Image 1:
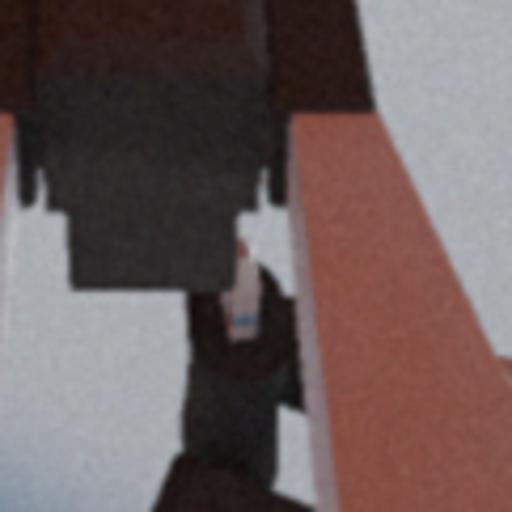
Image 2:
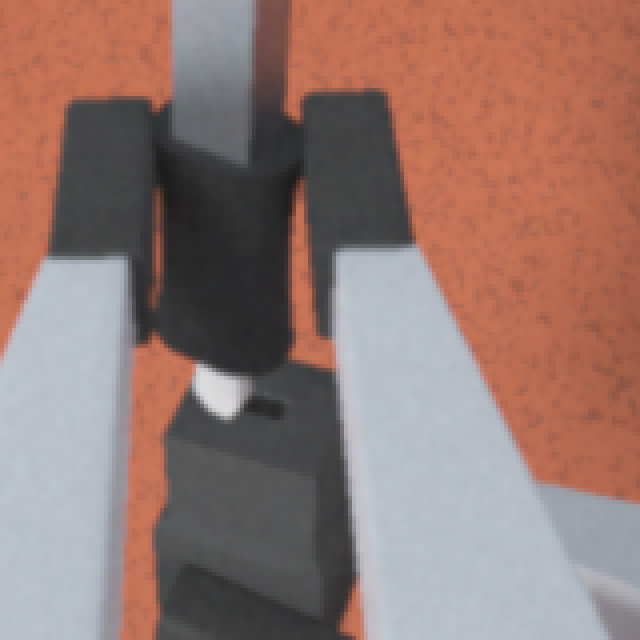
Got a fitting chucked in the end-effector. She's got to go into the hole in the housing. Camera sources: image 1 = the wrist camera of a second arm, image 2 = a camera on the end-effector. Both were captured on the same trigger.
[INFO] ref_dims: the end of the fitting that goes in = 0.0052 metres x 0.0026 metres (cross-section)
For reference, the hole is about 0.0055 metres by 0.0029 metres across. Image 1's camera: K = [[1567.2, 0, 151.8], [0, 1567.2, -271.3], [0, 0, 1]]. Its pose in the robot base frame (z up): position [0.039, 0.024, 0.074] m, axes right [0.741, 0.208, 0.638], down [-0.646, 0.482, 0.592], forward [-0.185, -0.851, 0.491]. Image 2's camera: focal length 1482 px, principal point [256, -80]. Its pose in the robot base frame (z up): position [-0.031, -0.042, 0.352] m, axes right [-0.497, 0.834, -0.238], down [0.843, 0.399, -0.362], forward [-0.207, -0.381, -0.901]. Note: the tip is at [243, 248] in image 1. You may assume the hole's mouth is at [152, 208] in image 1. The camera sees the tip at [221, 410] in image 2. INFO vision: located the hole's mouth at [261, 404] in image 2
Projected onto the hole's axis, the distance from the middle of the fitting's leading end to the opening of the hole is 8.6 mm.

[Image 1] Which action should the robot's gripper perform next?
Tilt the fitting's tail end 3° further from the camera, pivoting on its tip. Roll it 9° anticlockwise, as seen from its tail end. Shift the fitting 9.2 mm to the left and 1.5 mm nearer to the camera. Then guide it straight in.
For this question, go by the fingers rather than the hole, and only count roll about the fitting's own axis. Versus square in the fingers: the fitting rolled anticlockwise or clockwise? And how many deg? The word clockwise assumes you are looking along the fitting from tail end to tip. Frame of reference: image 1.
Clockwise, 31°
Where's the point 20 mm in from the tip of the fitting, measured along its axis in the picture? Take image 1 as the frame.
[235, 358]
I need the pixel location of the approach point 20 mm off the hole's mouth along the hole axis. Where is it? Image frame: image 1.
[152, 317]
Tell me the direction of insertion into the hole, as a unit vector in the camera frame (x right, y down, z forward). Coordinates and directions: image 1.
[0.00, -0.77, -0.63]
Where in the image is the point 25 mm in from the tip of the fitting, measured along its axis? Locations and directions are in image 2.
[226, 235]
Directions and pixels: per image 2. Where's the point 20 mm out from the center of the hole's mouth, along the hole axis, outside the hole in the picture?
[259, 275]
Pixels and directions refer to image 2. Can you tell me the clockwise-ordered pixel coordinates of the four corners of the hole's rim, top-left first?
[243, 389], [288, 401], [279, 420], [234, 407]
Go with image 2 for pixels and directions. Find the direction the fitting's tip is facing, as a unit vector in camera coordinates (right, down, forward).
[-0.03, 0.86, 0.51]
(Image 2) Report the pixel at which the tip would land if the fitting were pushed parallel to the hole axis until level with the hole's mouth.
[223, 464]
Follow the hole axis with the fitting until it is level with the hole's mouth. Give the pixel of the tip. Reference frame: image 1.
[246, 199]
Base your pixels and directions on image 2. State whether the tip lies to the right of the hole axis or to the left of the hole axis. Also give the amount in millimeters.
Left, 4.4 mm
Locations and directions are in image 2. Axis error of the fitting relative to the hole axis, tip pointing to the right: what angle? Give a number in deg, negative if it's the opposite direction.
-3
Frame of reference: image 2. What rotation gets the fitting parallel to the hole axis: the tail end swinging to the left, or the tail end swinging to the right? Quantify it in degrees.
Left, 3°
